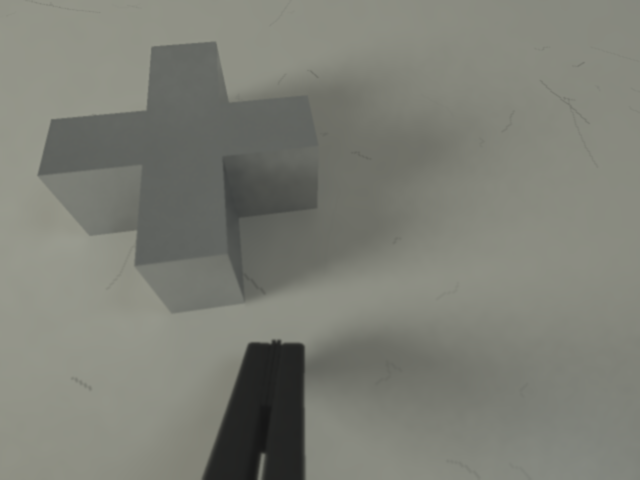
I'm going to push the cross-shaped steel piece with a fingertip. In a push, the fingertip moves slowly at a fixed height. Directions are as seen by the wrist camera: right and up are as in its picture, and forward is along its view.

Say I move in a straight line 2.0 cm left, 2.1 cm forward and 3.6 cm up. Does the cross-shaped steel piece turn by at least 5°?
No

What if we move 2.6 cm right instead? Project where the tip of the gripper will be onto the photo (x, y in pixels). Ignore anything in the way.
(369, 360)

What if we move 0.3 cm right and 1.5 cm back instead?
(284, 379)

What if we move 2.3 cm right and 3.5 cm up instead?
(360, 236)
